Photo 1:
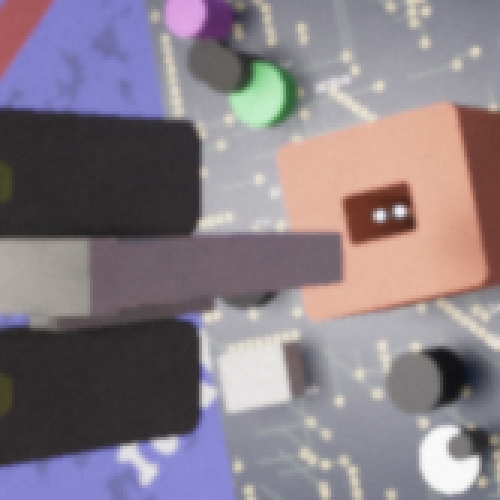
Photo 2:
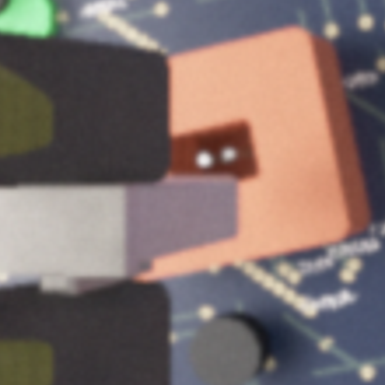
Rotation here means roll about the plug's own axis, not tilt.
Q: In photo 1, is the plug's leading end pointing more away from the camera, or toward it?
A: Away

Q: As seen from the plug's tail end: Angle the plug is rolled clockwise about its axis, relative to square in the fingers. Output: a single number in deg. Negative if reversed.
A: 0

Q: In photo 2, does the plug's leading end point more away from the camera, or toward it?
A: Away
